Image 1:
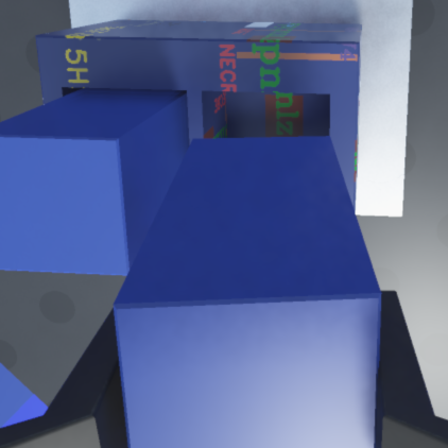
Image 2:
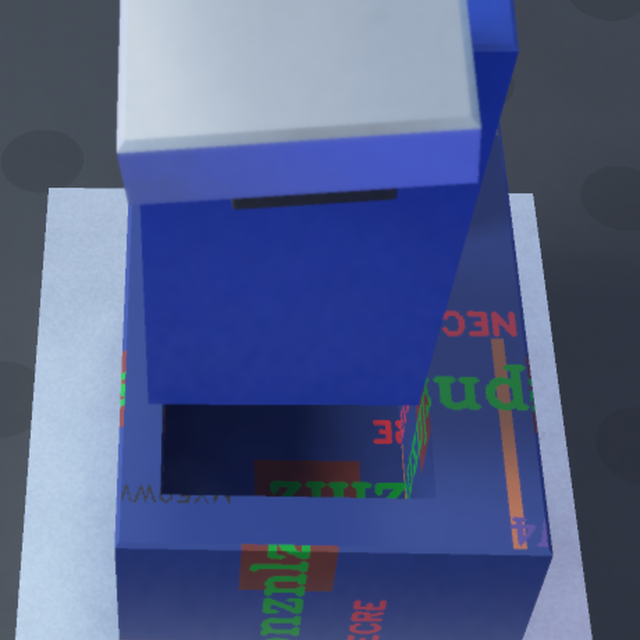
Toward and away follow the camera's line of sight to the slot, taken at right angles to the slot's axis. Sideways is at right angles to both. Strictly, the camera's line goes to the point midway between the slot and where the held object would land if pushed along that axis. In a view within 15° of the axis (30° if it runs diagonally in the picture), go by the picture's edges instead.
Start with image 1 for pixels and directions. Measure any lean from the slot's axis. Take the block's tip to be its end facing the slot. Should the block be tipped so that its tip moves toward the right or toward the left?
Its tip should move toward the right.
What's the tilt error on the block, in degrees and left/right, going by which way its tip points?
8° left
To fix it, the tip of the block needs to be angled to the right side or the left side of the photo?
It needs to be angled to the right side.
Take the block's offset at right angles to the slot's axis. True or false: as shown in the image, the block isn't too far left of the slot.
True
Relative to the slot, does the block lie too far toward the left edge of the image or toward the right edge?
It lies too far toward the right edge.
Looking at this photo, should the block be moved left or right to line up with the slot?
It should be moved left.
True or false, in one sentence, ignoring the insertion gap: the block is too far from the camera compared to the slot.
True, it is too far from the camera.
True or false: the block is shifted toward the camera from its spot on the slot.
False
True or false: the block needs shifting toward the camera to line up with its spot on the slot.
True
